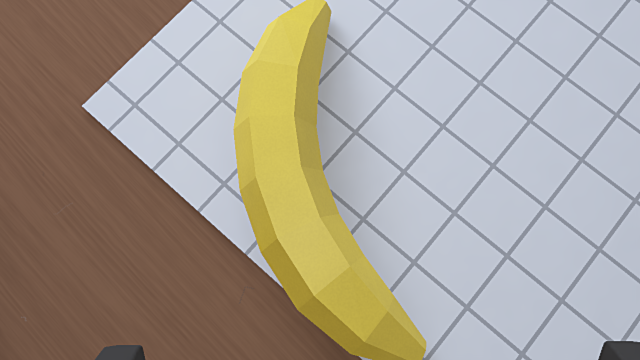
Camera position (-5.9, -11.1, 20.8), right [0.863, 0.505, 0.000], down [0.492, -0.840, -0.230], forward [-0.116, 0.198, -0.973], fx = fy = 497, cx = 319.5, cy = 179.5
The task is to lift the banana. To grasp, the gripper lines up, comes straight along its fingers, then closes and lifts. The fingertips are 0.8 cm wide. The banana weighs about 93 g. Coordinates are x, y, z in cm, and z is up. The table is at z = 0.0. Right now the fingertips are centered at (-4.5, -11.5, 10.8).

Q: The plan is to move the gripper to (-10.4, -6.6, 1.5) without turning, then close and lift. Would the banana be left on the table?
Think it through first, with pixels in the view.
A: Open fingertips: (173, 143) and (388, 141)
Their height above the table: 1.5 cm
Way in: clear.
The fingers overlap it by 2.2 cm from their tips.
Width at the pads: 3.4 cm
Once gripped, the pads press on it about 10° from head-on.
Weight: about 93 g
Center of mass: (302, 176)
The pads can hold that.
Answer: No
